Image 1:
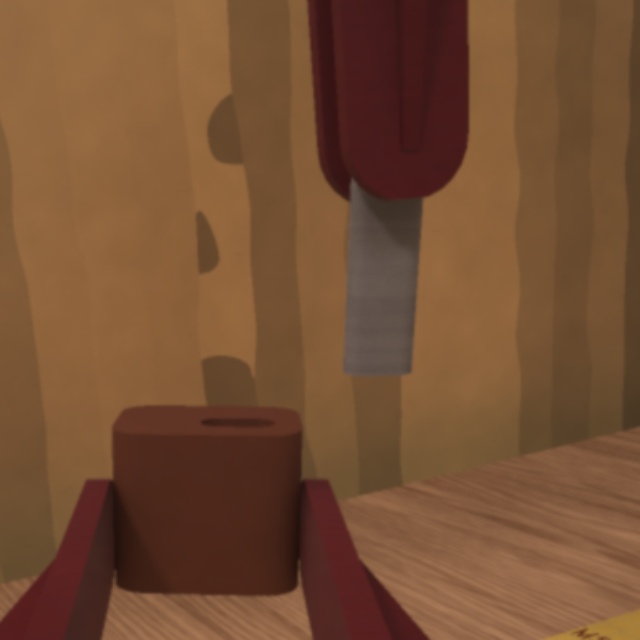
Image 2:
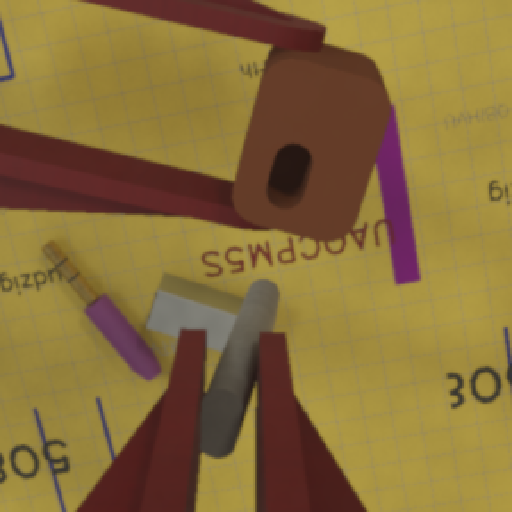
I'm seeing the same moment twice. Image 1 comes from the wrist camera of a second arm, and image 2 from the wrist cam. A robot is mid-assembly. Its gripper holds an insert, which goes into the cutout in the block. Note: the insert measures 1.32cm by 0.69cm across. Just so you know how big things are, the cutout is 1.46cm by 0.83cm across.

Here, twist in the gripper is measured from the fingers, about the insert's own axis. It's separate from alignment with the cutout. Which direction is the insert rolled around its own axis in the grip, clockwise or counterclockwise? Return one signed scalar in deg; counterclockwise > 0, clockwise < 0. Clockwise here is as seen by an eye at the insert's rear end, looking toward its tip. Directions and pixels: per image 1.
-6

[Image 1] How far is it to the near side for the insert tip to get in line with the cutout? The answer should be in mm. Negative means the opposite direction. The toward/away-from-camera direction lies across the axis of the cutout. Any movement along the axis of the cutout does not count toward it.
3

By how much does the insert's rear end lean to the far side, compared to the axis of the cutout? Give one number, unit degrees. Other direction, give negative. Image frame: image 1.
-5

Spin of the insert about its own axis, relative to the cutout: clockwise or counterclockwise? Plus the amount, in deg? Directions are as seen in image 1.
counterclockwise, 6°

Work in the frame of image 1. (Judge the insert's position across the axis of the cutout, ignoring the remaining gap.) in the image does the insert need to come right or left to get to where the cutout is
left

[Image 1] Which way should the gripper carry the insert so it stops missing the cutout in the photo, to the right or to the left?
It should carry it to the left.
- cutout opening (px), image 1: (237, 422)
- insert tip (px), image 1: (377, 371)
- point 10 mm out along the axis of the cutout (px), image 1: (238, 371)
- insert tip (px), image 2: (261, 307)
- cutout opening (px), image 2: (289, 176)
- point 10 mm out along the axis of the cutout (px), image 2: (288, 189)
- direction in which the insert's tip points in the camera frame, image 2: [0.15, -0.38, 0.91]
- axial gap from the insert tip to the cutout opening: 10 mm
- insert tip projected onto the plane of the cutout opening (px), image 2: (263, 289)
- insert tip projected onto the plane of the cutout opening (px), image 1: (374, 422)
